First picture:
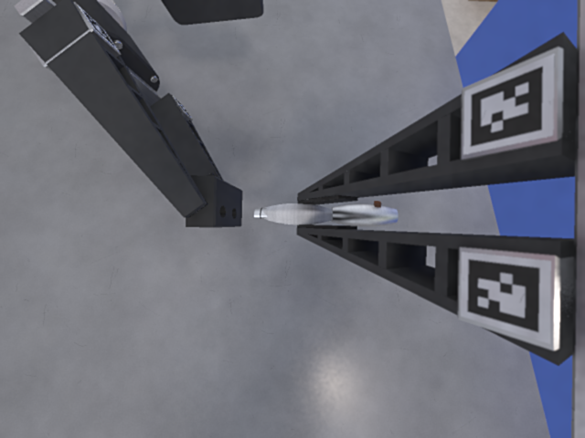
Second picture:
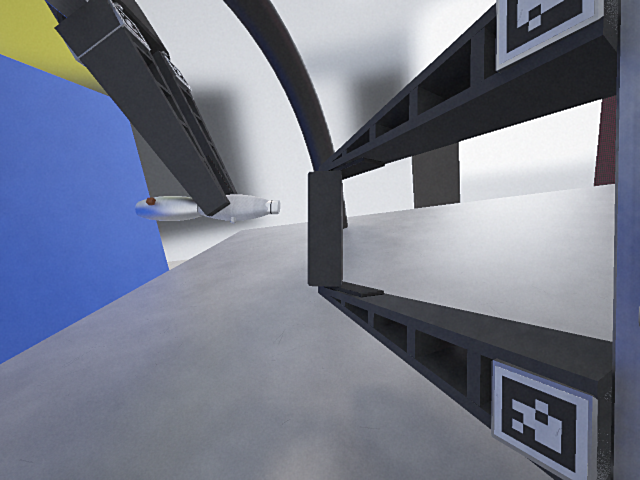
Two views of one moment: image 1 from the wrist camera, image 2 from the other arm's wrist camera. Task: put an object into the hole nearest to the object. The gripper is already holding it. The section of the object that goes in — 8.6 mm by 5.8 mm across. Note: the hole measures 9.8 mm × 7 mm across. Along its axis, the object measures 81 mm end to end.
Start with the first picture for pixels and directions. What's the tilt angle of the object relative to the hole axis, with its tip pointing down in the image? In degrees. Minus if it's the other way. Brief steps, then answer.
Tip at (255, 213)
50 mm back along its center line: (341, 214)
If it were straight, that would be at (341, 214)
The difference has a component of 0.0 px up in the image
At about 1.72 px/mm, that's 0.0 / 1.72 = 0.0 mm
Its tail end leans asin(0.0 / 50) = 0° that way
=> 0
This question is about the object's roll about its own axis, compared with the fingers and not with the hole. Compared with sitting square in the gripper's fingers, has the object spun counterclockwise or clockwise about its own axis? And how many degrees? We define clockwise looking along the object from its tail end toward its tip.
27° counterclockwise
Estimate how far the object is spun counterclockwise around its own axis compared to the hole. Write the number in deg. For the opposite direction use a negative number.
27
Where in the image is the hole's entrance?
(223, 211)
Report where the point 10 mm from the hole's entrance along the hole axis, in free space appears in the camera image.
(240, 212)
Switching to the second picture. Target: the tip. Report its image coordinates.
(278, 207)
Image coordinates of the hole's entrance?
(312, 203)
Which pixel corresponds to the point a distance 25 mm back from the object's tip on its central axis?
(234, 207)
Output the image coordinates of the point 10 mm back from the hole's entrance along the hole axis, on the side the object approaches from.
(294, 203)
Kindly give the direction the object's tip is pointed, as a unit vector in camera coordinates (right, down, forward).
[1.00, 0.00, -0.09]
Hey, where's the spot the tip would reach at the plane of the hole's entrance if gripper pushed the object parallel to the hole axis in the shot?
(312, 206)
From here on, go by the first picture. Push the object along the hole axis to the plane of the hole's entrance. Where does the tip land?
(224, 212)
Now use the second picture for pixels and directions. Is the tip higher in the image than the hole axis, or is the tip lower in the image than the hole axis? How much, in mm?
1.7 mm lower
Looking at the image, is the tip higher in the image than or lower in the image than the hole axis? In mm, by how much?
1.7 mm lower
